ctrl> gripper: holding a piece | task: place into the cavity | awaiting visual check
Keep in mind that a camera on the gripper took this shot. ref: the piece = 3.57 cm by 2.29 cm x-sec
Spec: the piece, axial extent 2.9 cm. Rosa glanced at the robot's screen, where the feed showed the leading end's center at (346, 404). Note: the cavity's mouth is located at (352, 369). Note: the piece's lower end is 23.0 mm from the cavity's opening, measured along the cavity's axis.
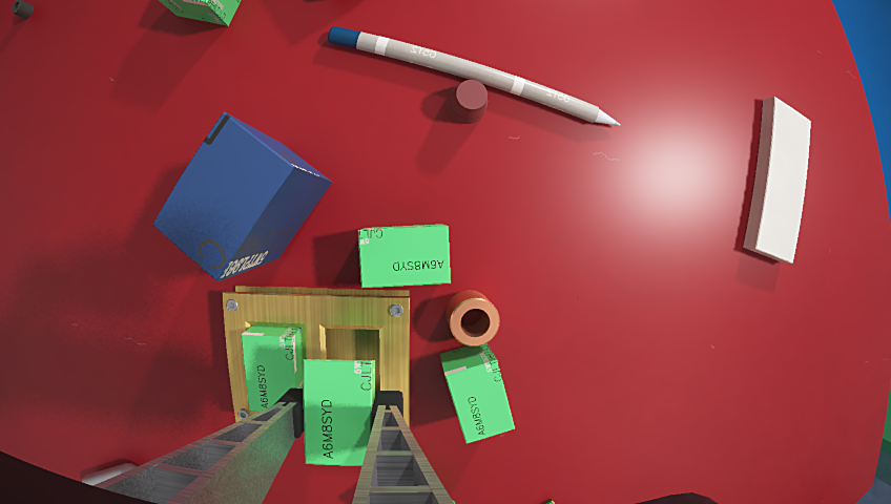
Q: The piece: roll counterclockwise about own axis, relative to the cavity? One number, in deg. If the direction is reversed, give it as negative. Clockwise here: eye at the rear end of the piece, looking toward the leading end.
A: +1
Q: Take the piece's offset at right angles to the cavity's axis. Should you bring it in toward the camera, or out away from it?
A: In toward the camera
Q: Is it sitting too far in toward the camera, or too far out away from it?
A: Too far out away from it
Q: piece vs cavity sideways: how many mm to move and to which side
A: 1.9 mm, left
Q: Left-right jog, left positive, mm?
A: 1.9 mm
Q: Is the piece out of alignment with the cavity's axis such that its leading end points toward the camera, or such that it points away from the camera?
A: away
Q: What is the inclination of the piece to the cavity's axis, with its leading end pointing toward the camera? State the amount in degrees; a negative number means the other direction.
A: -19
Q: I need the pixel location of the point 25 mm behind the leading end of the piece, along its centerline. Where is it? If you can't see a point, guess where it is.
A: (338, 412)
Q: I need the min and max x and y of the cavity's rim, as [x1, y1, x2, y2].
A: [324, 329, 380, 407]
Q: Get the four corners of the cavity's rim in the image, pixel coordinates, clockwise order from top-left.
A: (324, 329), (379, 330), (380, 407), (328, 405)
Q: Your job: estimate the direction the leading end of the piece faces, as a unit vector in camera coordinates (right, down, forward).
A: [-0.12, 0.24, 0.96]
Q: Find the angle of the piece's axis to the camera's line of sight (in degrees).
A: 9°
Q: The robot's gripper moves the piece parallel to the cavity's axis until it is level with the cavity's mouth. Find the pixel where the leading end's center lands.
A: (353, 382)
